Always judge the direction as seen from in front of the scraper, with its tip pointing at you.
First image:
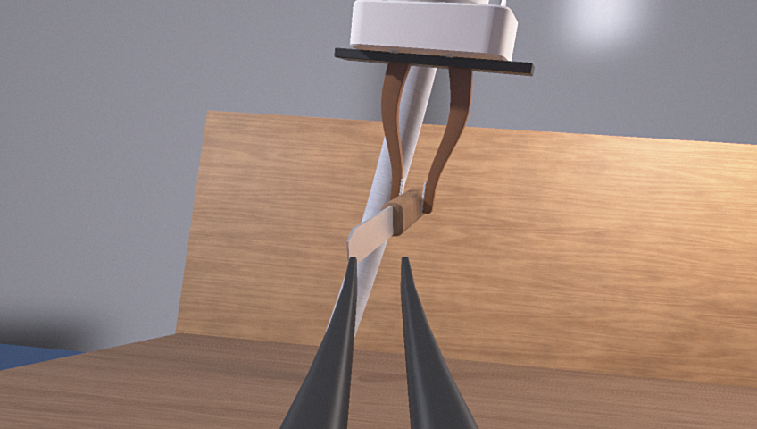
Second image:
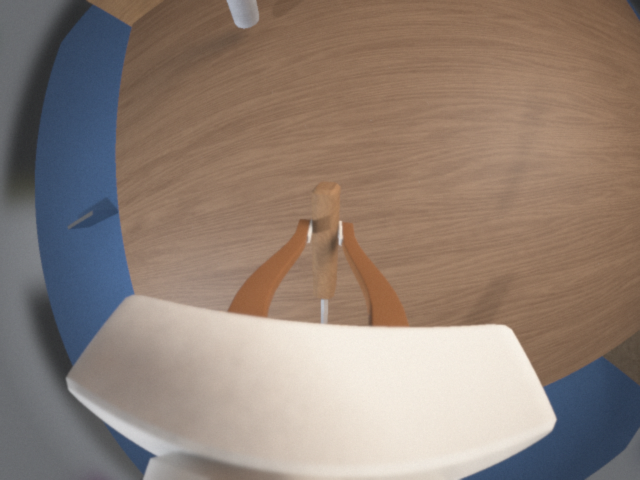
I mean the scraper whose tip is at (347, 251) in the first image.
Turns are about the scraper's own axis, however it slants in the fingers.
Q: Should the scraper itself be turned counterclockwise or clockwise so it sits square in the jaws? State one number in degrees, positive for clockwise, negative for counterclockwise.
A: 8.6

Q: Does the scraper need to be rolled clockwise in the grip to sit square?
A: Yes
